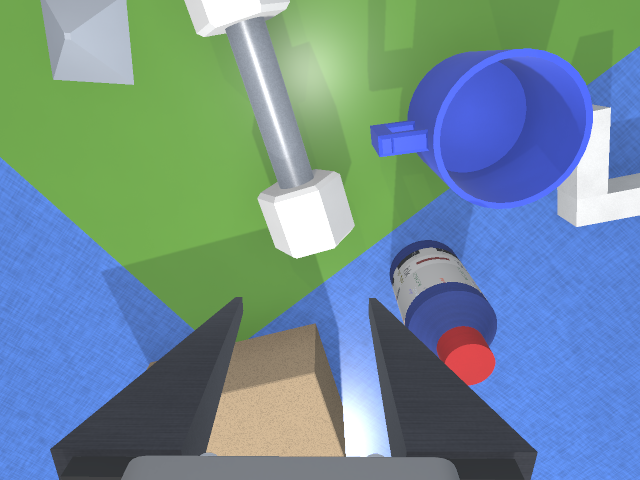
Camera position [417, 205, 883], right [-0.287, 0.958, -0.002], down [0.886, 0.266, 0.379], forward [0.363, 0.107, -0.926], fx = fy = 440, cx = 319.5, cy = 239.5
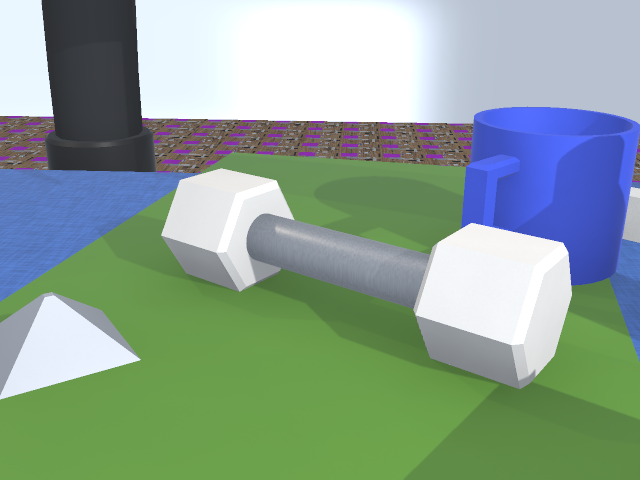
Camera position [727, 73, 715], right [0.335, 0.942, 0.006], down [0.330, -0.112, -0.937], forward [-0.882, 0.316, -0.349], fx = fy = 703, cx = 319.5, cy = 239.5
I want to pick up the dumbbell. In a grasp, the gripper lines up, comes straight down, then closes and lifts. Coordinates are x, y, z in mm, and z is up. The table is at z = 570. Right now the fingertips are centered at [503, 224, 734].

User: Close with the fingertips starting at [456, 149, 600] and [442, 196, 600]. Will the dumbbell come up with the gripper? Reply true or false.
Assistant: false
